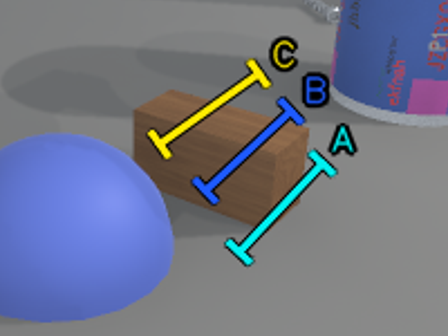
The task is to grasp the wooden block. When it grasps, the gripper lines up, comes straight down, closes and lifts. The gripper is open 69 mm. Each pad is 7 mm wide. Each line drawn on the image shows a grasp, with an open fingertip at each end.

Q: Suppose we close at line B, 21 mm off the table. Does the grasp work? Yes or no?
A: Yes
